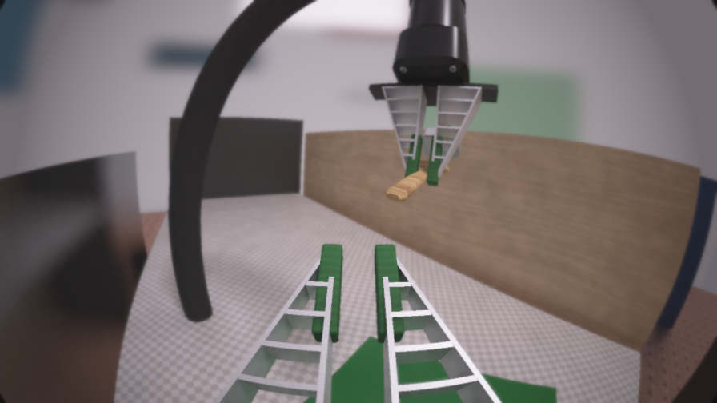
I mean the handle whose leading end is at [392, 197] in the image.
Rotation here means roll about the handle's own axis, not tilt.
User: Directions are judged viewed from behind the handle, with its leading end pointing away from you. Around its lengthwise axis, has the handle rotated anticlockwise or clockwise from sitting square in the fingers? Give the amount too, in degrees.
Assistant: anticlockwise, 11°
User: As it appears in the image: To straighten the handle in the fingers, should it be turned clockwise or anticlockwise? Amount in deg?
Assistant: anticlockwise, 11°
